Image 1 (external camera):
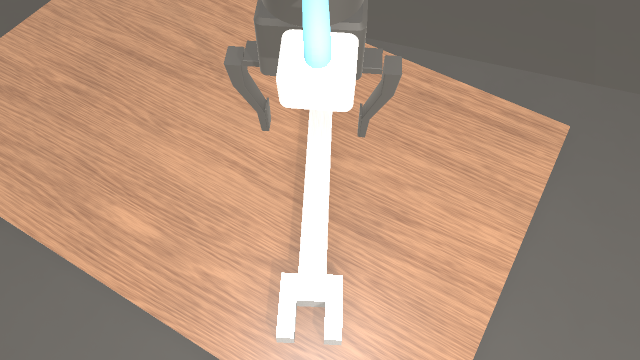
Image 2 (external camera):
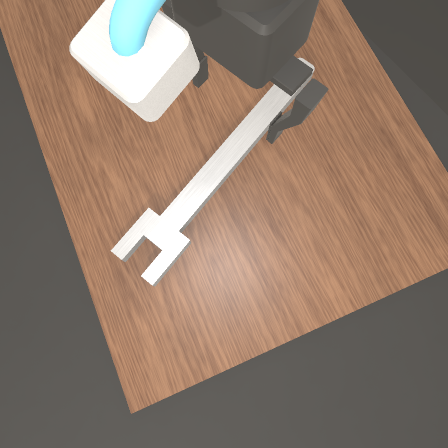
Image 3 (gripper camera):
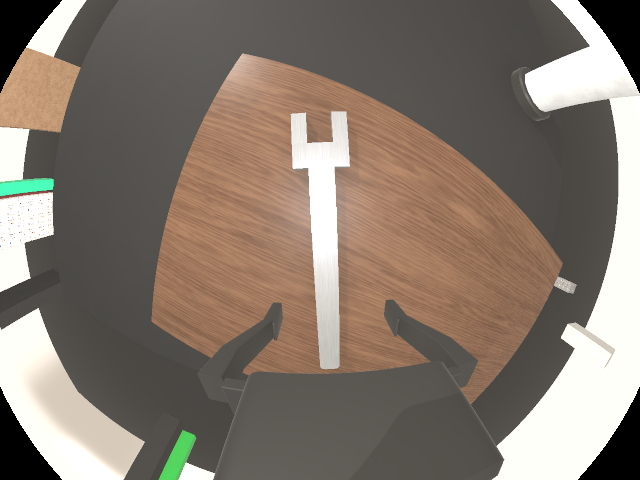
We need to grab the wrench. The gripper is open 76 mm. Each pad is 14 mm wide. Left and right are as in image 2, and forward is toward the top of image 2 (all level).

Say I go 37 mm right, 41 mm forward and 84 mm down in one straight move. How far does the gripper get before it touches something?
About 94 mm
